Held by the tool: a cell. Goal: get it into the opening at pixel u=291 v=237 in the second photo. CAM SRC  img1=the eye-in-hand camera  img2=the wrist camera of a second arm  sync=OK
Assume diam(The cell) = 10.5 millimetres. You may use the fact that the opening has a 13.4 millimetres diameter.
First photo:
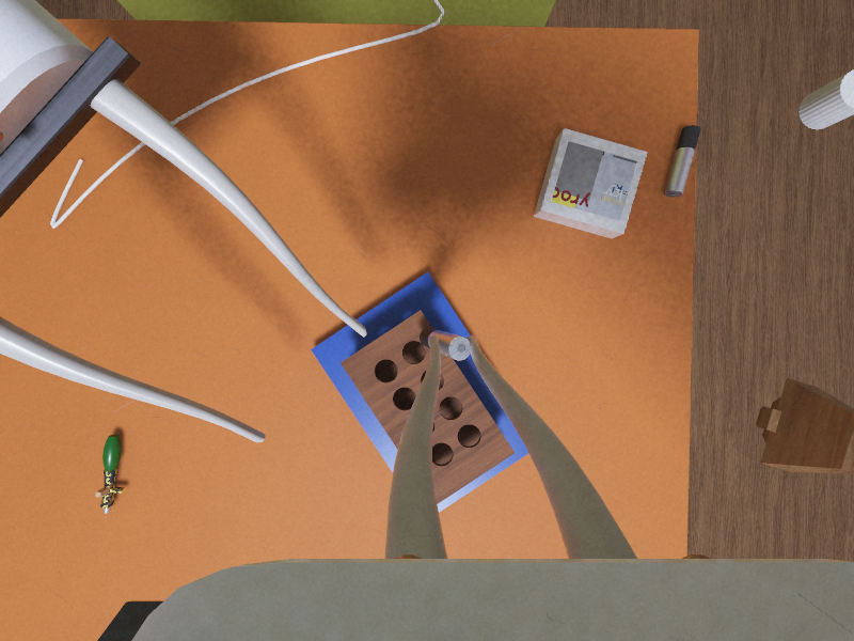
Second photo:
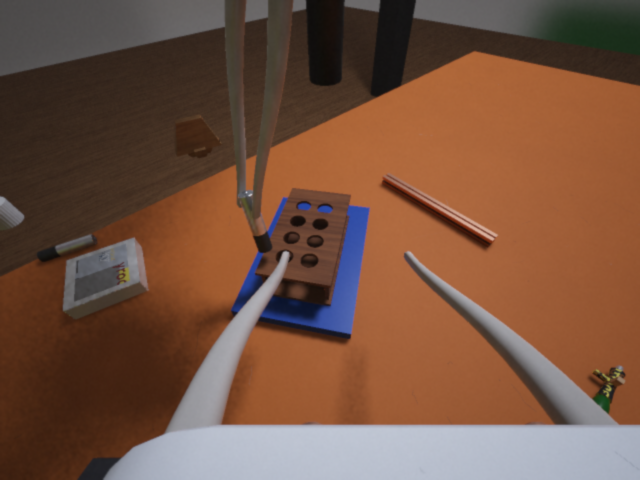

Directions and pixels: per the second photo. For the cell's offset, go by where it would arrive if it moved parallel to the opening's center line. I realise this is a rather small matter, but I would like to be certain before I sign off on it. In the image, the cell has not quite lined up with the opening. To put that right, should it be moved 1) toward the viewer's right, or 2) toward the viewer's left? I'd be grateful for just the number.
1
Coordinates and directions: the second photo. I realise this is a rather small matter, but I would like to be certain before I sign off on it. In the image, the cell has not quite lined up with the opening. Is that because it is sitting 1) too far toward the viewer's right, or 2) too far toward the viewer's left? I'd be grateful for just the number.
2
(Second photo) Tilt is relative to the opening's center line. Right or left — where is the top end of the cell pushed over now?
It is pushed over to the left.
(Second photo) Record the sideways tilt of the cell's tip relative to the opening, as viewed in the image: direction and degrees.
Right, 5°
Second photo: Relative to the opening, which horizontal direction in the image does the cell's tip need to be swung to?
Left
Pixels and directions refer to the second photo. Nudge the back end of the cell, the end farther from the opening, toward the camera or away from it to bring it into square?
Toward the camera
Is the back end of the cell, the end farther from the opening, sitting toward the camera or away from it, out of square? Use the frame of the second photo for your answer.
Away from it
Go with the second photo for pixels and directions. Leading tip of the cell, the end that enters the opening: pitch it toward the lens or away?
Away
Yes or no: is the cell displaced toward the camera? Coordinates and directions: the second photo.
Yes
